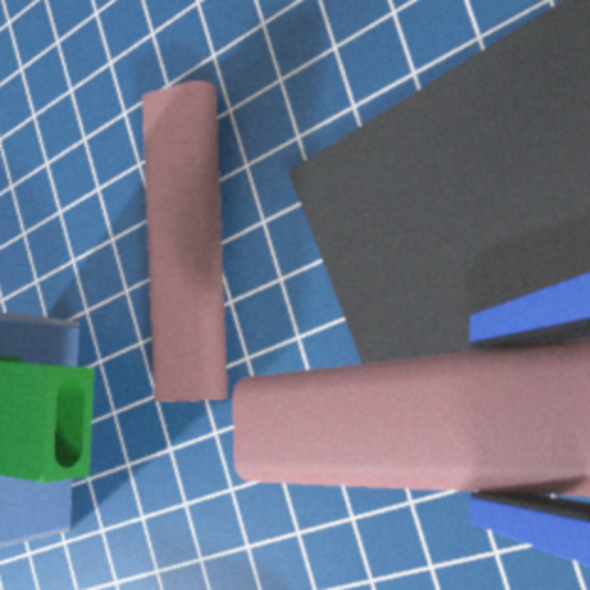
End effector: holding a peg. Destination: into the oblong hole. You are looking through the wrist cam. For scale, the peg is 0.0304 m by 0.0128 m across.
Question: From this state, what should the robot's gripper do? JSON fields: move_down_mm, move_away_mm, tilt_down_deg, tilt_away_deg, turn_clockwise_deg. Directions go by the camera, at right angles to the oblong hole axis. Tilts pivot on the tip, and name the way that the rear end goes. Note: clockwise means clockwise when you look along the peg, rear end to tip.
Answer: {"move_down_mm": 5.1, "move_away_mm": 6.4, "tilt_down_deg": 5, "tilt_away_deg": 19, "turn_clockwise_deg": -1}
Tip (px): (250, 429)
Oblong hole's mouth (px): (69, 423)
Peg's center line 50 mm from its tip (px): (387, 424)
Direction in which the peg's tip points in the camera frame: [-0.71, 0.03, 0.70]
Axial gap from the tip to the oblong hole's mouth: 74.5 mm
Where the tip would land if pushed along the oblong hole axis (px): (58, 407)
